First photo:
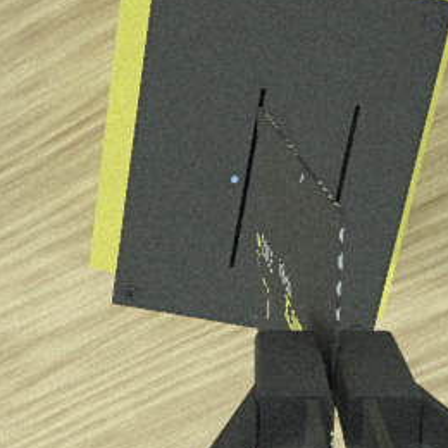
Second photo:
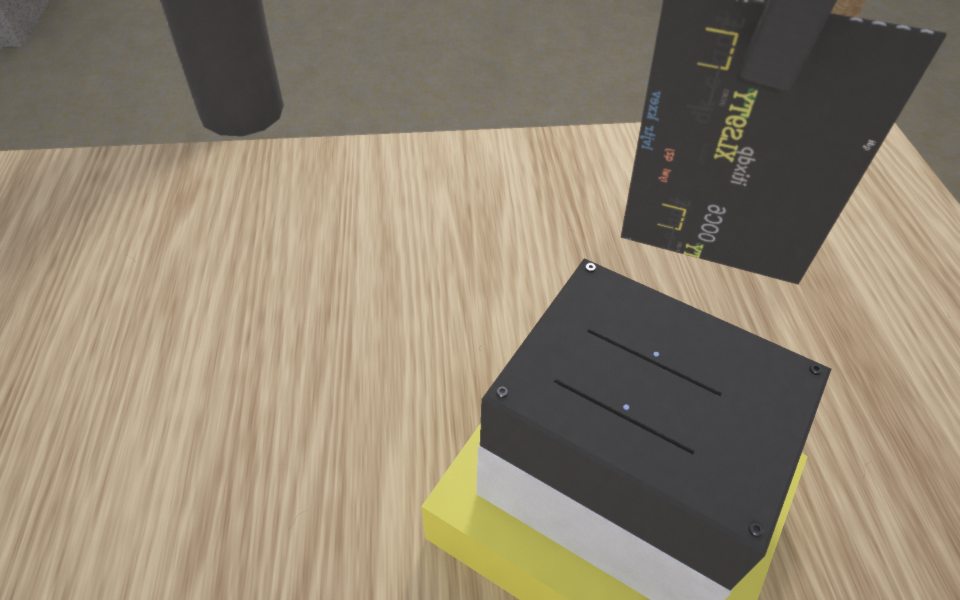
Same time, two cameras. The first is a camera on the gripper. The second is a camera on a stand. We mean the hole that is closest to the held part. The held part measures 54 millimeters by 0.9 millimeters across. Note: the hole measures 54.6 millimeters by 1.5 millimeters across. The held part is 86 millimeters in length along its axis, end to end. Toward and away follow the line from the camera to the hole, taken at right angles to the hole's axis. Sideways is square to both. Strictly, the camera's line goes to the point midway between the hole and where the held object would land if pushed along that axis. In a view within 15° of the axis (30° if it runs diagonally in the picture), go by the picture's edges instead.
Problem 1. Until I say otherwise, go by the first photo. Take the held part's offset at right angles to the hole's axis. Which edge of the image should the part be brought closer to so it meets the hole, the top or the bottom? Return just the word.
bottom

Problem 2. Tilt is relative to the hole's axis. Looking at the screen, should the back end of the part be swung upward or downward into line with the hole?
upward

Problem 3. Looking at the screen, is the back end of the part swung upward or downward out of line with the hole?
downward

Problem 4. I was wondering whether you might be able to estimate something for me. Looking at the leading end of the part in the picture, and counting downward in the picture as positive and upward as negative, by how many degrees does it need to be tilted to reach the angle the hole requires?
+2°

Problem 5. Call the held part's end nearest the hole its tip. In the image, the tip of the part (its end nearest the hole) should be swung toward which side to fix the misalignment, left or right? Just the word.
right

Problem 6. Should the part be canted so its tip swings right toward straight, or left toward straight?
Right

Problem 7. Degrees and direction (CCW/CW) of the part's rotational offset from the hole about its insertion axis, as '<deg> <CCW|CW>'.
10 CCW

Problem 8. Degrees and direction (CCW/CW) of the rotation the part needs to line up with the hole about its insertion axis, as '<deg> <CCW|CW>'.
10 CW

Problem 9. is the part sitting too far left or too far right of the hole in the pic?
too far right
